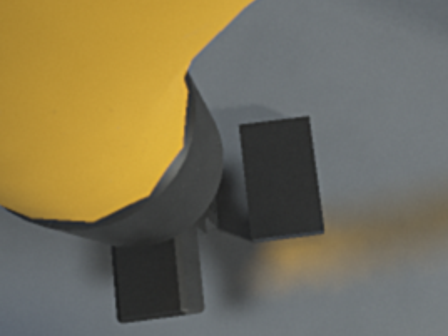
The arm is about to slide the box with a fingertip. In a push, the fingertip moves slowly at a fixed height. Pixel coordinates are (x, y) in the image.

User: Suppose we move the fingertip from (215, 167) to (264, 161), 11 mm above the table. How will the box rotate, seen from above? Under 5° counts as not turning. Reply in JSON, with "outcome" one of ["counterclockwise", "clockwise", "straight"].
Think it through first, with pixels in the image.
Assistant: In the image, it goes mostly right.
The center of mass is at (281, 180).
The push's line passes above the center of mass.
Pushing right, above the center of mass, turns it clockwise.
Answer: {"outcome": "clockwise"}
